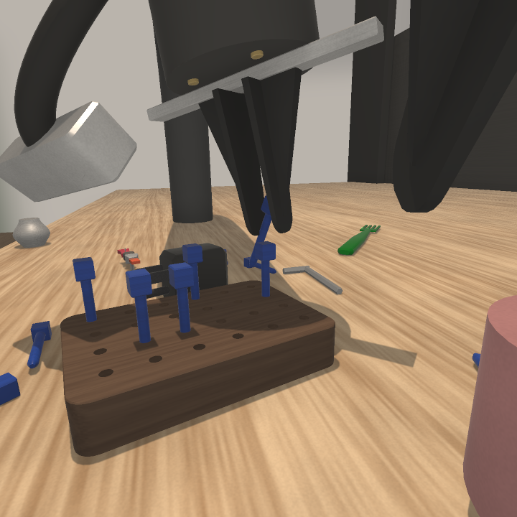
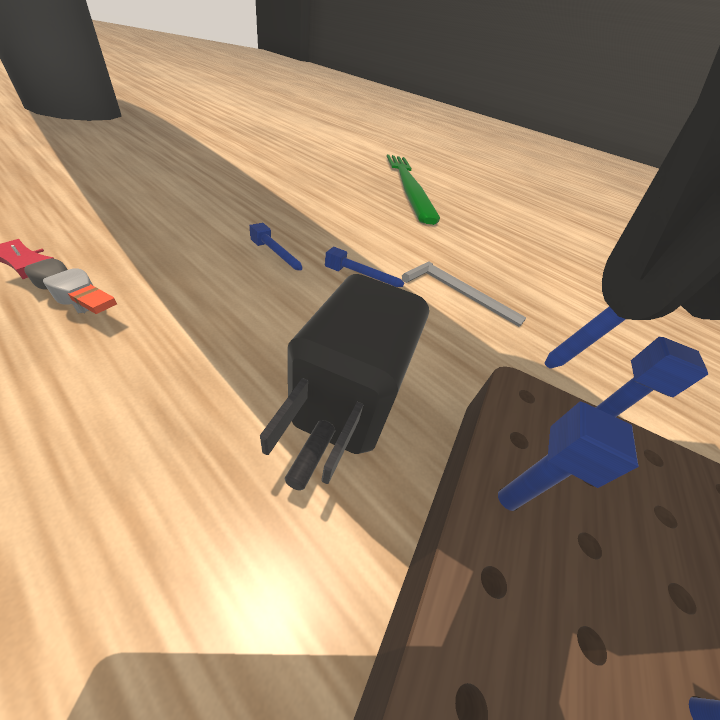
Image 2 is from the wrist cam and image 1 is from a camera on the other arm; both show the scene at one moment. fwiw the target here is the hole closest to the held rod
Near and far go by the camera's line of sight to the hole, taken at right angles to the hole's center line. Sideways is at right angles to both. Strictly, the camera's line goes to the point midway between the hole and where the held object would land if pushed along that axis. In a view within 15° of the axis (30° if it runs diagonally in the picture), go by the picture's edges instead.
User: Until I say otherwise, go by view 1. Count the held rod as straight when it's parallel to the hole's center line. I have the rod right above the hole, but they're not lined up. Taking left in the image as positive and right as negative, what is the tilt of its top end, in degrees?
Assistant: -18.9°
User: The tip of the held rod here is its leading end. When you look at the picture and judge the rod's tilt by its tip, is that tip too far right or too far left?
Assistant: The tip is too far left.
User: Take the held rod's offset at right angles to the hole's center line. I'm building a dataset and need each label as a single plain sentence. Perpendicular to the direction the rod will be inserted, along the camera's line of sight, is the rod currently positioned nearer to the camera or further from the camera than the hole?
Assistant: It is positioned further from the camera.
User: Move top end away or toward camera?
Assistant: away
